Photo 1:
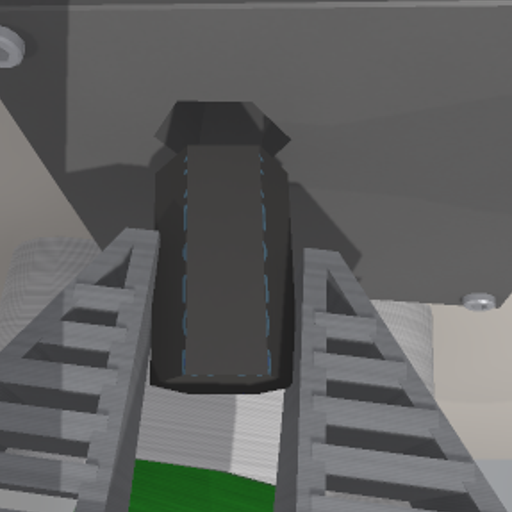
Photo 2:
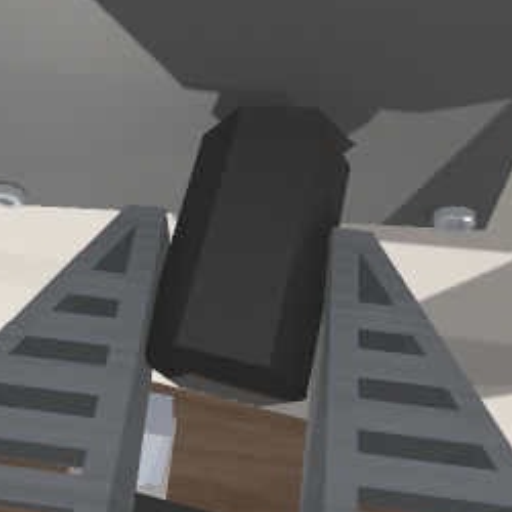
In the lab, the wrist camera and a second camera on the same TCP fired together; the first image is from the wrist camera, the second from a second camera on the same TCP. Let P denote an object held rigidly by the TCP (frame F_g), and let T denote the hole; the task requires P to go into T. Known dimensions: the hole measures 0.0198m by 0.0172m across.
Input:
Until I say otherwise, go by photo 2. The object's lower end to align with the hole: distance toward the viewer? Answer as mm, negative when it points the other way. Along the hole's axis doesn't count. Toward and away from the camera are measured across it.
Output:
-3.8
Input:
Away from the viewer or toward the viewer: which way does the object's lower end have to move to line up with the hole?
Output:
away
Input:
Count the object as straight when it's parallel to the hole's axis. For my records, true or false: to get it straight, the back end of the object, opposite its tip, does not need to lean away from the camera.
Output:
False
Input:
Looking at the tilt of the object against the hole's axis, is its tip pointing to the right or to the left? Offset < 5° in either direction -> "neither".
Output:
right
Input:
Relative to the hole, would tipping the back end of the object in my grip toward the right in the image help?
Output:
Yes
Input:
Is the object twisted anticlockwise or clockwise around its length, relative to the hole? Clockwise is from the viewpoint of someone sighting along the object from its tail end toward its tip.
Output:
clockwise
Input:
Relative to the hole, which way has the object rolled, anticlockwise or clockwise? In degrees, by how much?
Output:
clockwise, 8°
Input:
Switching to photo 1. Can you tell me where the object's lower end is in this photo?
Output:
x=221, y=173
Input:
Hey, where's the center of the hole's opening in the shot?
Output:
x=221, y=137
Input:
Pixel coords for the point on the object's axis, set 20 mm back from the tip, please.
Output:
x=223, y=307
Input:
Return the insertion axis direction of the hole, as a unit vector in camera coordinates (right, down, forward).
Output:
[0.13, -0.90, 0.42]
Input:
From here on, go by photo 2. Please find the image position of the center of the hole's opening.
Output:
x=280, y=141
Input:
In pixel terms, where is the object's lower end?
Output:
x=276, y=150
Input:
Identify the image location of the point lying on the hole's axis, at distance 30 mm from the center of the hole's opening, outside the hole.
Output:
x=258, y=362
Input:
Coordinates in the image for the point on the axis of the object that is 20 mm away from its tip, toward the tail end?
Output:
x=240, y=292
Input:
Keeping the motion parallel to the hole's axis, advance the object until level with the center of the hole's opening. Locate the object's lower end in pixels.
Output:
x=278, y=126
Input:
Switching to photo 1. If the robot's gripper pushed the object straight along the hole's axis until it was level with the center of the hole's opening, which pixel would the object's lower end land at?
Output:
x=224, y=152
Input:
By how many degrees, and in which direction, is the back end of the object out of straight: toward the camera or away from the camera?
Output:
3°, away from the camera
